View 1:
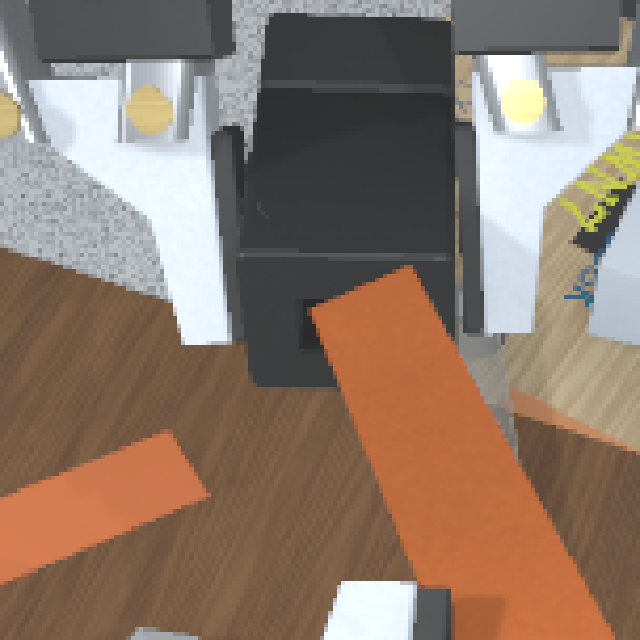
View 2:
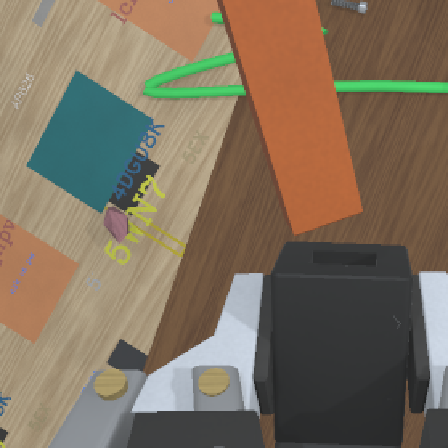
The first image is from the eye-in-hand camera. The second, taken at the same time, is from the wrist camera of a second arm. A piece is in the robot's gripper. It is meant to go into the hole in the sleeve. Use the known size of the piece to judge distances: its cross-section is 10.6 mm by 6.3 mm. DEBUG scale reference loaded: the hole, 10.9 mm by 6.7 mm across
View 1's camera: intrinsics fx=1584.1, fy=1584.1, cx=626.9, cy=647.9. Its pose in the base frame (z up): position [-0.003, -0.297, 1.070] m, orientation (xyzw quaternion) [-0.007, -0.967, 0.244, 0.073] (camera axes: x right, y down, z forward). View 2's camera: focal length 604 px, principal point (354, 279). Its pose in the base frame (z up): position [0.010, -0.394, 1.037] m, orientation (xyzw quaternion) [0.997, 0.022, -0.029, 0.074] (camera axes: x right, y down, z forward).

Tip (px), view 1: (372, 313)
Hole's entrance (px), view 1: (350, 326)
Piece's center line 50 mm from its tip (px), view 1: (503, 593)
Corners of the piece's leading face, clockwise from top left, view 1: (308, 308), (409, 263), (433, 319), (335, 362)
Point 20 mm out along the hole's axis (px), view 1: (343, 457)
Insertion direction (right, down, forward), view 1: [-0.08, -0.77, 0.64]
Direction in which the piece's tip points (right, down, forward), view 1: [-0.31, -0.57, 0.76]
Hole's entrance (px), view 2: (343, 258)
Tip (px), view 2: (323, 216)
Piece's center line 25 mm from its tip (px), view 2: (276, 42)
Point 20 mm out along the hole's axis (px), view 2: (346, 135)
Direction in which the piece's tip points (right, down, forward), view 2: [0.20, 0.81, 0.55]
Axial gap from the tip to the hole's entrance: 9 mm
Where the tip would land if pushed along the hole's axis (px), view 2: (322, 275)
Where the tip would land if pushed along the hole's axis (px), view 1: (374, 255)
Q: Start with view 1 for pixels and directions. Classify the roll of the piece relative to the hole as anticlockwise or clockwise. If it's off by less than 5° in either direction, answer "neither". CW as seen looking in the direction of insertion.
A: Anticlockwise
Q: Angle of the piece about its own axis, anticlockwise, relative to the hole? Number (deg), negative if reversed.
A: 19
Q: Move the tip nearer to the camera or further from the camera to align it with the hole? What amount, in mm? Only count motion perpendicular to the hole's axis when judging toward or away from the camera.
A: Further, 9 mm
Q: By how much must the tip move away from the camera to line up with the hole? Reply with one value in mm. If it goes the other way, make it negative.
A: 9
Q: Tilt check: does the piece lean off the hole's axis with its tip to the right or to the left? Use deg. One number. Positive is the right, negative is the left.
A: -12
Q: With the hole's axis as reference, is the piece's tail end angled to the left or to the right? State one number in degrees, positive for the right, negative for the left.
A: 12
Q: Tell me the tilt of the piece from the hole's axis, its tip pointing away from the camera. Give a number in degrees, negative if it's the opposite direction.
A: 15
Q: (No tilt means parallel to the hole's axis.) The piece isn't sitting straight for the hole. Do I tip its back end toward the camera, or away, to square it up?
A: Away
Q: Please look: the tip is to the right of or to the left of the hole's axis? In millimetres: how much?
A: Right, 2 mm
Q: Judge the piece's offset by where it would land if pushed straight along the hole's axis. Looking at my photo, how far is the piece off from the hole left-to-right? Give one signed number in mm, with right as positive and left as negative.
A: +2 mm
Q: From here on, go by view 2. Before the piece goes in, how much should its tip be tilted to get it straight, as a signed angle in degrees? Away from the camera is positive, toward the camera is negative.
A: -14°
